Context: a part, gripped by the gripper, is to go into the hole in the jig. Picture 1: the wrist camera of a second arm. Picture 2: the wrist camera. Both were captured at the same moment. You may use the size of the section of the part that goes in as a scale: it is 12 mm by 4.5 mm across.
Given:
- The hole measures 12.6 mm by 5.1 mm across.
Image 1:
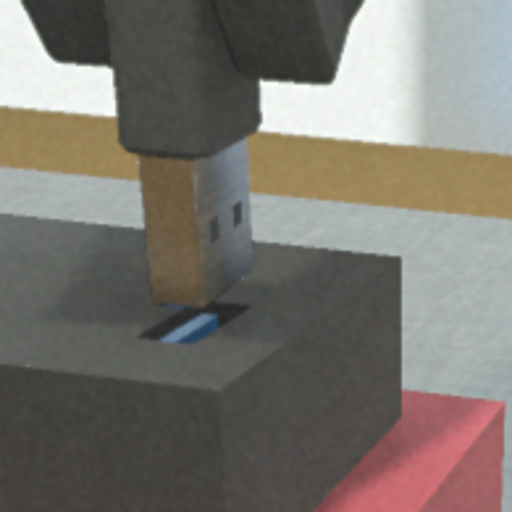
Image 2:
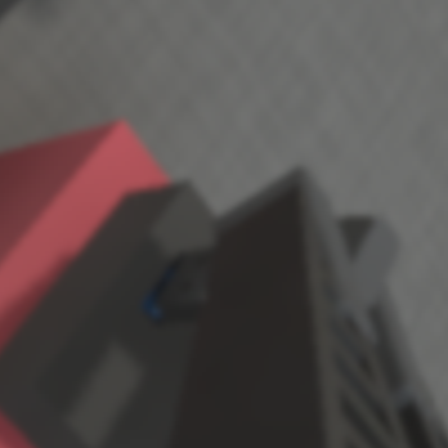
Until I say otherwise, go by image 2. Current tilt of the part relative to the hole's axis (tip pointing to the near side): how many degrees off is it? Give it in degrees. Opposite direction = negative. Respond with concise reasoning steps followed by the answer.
Tip at (178, 287)
30 mm back along its center line: (323, 268)
If it were straight, that would be at (320, 274)
The difference has a component of 3.5 px to the far side
At about 4.79 px/mm, that's 3.5 / 4.79 = 0.7 mm
Its tail end leans asin(0.7 / 30) = 1° that way, so its tip points to the near side
Answer: 1
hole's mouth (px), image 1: (196, 321)
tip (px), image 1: (204, 287)
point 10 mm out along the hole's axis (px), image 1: (188, 200)
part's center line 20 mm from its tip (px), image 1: (186, 33)
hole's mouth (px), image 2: (170, 288)
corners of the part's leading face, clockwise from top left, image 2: (187, 249), (203, 269), (168, 325), (151, 305)
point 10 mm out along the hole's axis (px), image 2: (213, 284)
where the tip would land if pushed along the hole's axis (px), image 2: (166, 288)
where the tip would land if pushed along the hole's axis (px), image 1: (206, 320)
